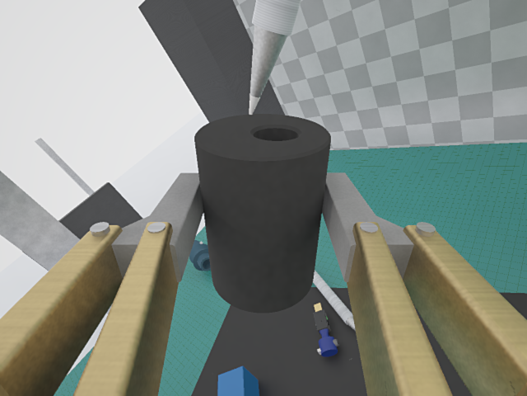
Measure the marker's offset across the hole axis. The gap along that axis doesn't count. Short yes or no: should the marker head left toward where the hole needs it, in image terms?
No
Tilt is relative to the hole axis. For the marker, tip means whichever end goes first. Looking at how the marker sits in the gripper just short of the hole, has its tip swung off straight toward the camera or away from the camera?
Its tip has swung 7.2° away from the camera.
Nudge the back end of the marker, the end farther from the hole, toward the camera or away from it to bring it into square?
Away from it
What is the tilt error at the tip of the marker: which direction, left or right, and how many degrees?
Left, 14.8°
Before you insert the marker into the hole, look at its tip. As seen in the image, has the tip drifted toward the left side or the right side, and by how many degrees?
The left side, 14.8 degrees
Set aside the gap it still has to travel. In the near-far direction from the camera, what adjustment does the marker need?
Move it nearer the camera.
